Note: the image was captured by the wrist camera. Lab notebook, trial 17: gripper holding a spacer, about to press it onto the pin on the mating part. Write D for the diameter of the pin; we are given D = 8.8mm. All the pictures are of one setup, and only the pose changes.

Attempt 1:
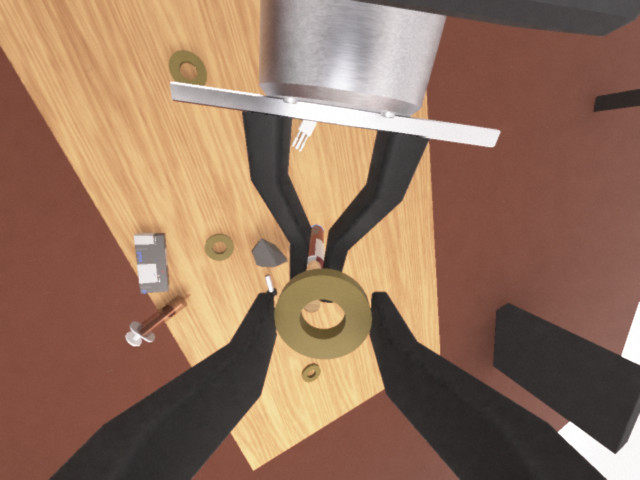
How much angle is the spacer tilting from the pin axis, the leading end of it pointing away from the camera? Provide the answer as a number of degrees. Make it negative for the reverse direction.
0
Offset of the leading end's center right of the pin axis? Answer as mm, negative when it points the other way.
5.6
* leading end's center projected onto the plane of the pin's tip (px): (323, 306)

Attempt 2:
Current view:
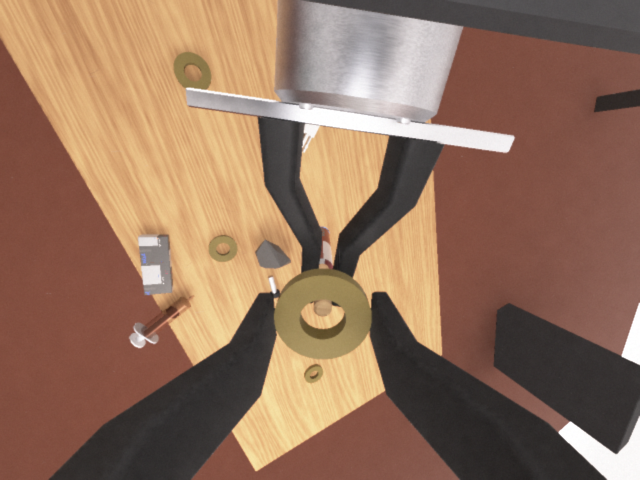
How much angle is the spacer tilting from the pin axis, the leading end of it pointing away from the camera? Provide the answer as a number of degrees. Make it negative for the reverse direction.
0
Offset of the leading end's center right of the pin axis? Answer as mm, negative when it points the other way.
0.0
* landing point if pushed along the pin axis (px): (322, 306)

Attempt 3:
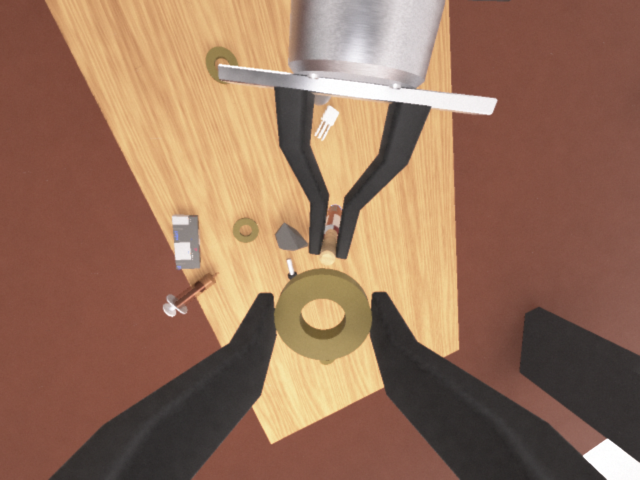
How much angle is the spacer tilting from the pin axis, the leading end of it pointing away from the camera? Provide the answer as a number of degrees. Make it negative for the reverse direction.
3
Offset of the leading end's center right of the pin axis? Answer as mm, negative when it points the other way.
2.0
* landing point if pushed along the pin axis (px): (327, 282)

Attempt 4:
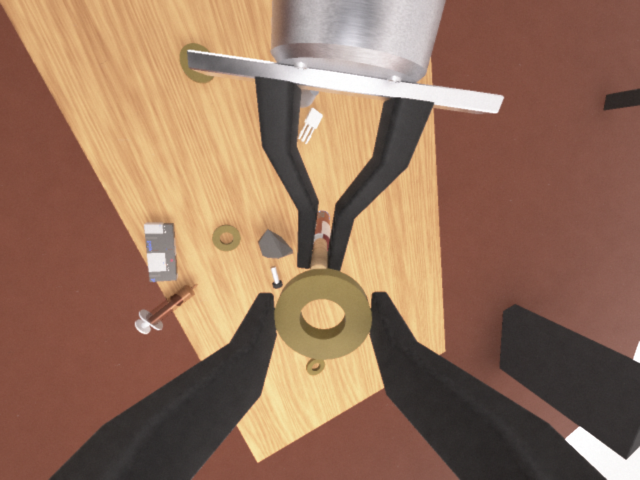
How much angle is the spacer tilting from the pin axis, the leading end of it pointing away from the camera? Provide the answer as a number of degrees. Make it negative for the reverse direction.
0
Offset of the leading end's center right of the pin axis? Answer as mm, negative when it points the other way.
3.0
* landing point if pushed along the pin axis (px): (323, 297)

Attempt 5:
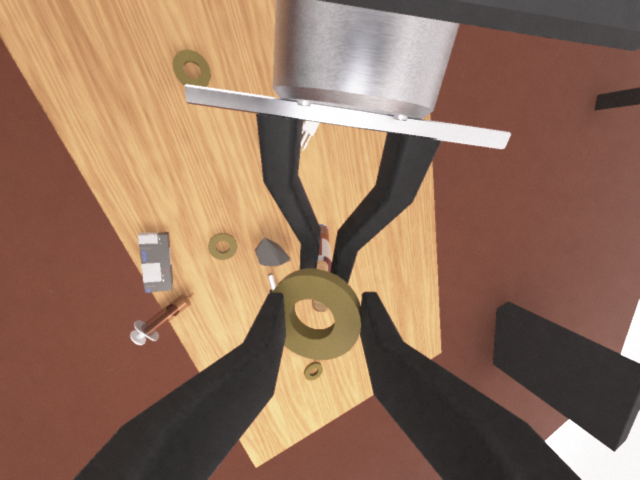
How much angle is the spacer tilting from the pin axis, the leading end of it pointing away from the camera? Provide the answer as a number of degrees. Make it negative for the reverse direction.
0
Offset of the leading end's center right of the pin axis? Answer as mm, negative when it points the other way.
-2.5
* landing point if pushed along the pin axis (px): (315, 304)

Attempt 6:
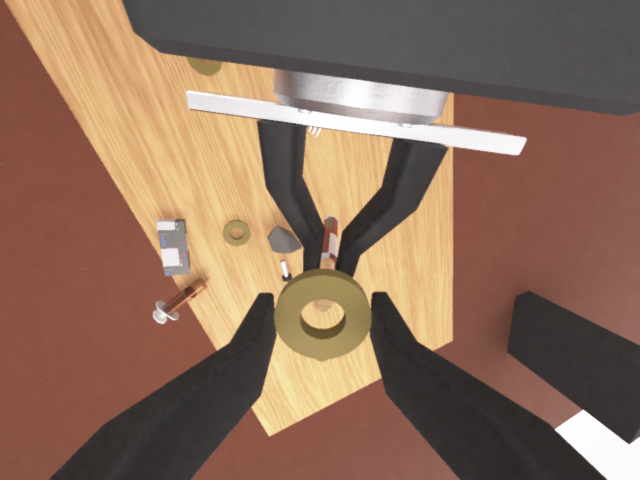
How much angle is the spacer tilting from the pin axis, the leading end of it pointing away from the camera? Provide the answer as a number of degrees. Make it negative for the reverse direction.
5
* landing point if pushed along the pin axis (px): (323, 301)

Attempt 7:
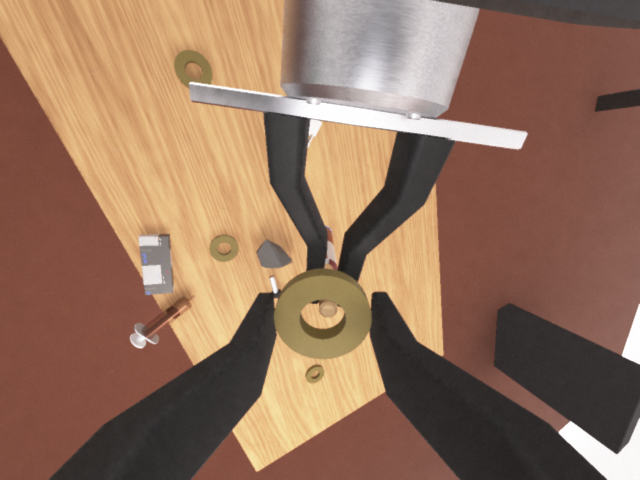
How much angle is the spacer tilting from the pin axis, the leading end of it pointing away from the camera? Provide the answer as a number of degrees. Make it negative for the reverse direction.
0
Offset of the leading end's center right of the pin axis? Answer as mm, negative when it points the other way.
-2.6
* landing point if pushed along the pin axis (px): (322, 309)

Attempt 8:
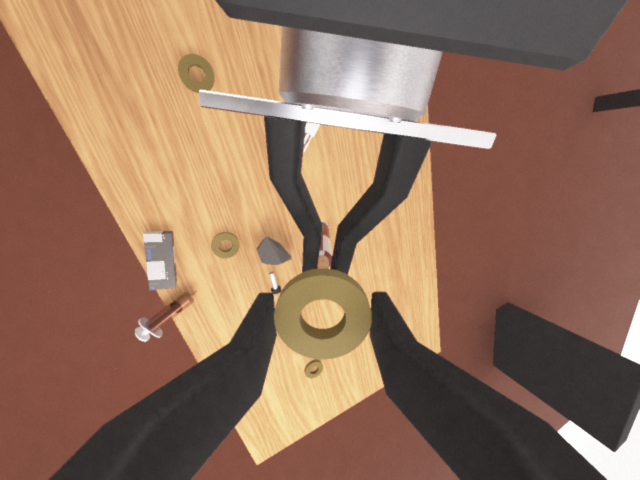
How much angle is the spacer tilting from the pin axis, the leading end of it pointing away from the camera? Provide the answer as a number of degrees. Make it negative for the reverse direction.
0
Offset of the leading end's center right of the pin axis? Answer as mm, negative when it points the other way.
0.0
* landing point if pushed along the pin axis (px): (322, 295)
